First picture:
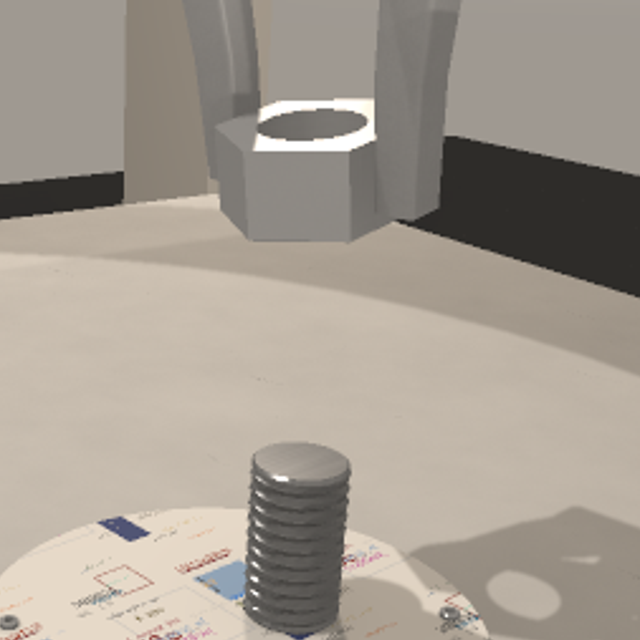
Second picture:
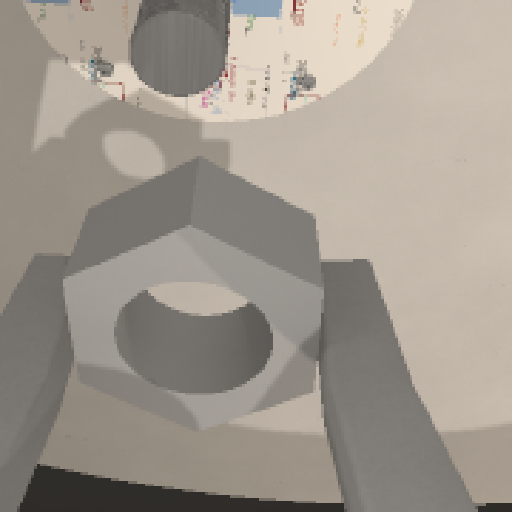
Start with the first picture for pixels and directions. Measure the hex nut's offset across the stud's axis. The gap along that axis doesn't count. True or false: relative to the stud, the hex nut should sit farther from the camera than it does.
False

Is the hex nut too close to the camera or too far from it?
Too far

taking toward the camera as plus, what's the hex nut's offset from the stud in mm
-14.0 mm

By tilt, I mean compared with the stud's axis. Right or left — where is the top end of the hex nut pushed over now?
It is pushed over to the left.

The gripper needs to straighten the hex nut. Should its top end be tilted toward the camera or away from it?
away

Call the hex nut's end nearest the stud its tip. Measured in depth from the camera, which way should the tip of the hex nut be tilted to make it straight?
Toward the camera

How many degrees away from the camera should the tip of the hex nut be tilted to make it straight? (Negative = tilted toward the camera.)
-7.1°
